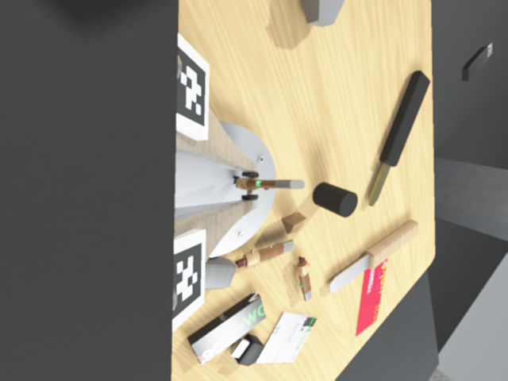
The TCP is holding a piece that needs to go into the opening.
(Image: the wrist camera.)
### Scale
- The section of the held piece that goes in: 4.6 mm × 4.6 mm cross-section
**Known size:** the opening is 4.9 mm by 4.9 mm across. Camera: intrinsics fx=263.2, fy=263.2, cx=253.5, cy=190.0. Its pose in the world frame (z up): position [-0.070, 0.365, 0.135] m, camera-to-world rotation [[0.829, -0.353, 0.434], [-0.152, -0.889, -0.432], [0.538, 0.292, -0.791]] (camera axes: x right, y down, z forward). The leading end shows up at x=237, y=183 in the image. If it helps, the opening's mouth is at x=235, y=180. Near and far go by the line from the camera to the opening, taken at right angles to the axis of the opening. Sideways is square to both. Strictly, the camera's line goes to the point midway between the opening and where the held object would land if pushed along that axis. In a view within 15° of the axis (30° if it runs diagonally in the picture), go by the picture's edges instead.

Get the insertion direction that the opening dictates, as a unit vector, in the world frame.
[0.00, 0.00, -1.00]
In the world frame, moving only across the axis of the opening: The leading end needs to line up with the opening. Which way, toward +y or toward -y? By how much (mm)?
1.3 mm +y
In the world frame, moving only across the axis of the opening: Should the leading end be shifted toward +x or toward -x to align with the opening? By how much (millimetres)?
0.6 mm +x
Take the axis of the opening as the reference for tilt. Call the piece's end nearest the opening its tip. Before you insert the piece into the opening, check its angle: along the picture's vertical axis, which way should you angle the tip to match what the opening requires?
Up
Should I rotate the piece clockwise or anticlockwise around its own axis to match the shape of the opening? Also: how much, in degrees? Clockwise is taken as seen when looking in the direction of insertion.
Unclear from this view: probably between 21° clockwise and 15° anticlockwise. A closer look or another angle would help.
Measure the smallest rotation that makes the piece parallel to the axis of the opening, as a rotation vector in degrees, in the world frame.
[14, -7, 0]
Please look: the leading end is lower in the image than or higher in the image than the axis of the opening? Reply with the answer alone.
Lower
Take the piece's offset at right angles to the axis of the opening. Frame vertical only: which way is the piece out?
Toward the bottom
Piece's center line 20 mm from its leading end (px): x=257, y=183
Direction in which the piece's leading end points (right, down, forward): [-0.58, -0.03, 0.81]
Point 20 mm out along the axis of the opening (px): x=254, y=189
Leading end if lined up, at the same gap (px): x=237, y=181
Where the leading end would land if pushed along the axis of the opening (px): x=235, y=182
